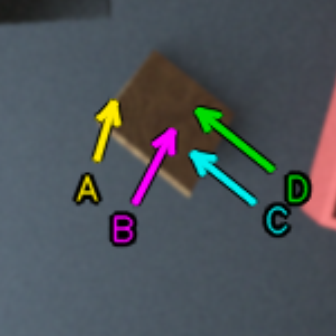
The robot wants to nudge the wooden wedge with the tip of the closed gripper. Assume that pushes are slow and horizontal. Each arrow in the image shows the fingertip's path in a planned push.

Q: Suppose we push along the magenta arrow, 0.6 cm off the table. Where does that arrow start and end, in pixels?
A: From (135, 201) to (171, 132)

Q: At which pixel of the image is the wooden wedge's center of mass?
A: (161, 127)

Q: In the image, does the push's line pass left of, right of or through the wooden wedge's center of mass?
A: Right of it

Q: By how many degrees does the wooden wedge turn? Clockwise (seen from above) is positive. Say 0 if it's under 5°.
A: -42
